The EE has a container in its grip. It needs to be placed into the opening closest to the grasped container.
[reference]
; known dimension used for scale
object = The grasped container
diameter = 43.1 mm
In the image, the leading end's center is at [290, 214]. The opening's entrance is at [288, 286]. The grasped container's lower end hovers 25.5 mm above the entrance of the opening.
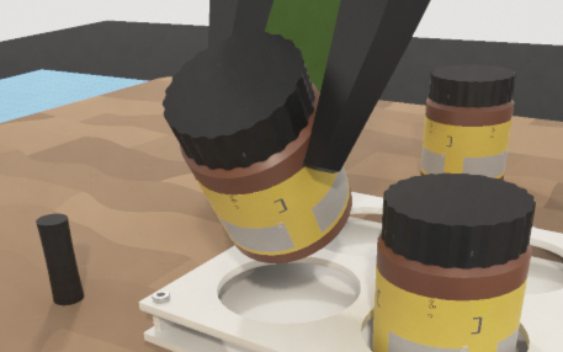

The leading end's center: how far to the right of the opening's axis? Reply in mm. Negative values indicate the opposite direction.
1.4
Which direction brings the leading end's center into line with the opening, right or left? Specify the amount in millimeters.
left, 1.4 mm
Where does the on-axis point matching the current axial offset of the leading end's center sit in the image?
[286, 218]
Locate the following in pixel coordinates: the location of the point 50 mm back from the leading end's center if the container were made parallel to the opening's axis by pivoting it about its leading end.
[287, 58]
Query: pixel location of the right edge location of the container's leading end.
[347, 202]
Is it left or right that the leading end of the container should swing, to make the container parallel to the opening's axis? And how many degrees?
left, 15.9°
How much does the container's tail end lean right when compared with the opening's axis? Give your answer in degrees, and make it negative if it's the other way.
-15.9
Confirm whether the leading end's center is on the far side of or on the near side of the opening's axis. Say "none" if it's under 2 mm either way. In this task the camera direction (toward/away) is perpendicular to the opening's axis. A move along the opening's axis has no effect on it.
far side
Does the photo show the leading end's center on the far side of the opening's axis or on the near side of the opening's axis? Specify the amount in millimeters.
far side, 3.3 mm
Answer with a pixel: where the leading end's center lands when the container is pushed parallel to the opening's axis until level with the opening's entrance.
[292, 282]
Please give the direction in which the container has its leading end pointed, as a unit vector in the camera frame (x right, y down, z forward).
[0.31, 0.51, 0.80]
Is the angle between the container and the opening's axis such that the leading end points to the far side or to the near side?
far side
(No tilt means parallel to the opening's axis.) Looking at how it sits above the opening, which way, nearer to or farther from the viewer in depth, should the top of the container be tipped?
Away from the viewer
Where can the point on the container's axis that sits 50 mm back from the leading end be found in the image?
[239, 100]
